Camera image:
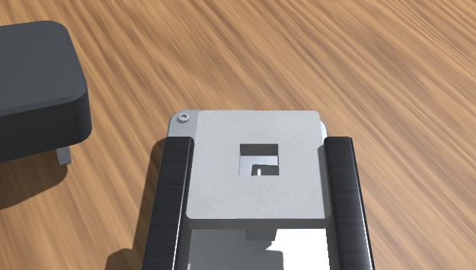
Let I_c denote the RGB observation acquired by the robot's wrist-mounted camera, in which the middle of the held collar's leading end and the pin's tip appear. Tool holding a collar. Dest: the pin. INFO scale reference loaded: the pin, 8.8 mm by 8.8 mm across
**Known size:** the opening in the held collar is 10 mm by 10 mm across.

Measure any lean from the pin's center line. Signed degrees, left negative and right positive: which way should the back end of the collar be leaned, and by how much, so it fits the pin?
+5°

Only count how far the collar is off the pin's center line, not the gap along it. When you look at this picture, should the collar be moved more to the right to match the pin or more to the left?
right

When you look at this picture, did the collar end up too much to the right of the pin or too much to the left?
left
